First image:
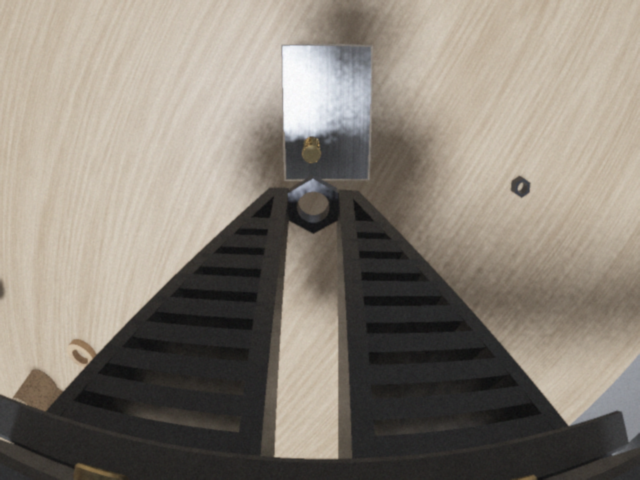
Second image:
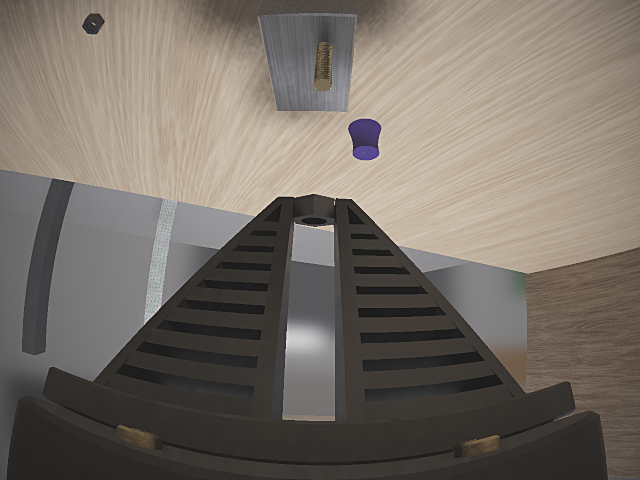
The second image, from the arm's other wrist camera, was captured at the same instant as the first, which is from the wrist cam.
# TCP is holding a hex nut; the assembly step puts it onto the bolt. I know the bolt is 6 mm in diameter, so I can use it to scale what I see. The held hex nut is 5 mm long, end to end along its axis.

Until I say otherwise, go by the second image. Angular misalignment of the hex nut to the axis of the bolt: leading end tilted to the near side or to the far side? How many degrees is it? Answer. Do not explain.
4 degrees to the near side

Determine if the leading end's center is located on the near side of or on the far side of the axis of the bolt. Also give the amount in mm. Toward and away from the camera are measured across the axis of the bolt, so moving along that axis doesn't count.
1.5 mm to the near side

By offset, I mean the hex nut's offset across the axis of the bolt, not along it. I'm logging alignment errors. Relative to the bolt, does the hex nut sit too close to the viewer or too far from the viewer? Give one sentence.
It sits too close to the viewer.
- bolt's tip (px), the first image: (311, 154)
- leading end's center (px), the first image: (313, 200)
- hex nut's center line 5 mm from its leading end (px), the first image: (313, 207)
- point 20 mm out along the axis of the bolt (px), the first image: (311, 168)
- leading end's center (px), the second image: (314, 201)
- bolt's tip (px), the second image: (322, 85)
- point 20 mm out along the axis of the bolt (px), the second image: (320, 133)
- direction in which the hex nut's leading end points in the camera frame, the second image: [0.03, -0.98, 0.21]
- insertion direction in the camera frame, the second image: [0.04, -0.96, 0.28]
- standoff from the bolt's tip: 42.0 mm
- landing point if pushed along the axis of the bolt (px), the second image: (321, 82)
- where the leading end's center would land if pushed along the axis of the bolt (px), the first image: (313, 158)

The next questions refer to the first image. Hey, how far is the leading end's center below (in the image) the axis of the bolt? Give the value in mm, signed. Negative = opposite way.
+1.5
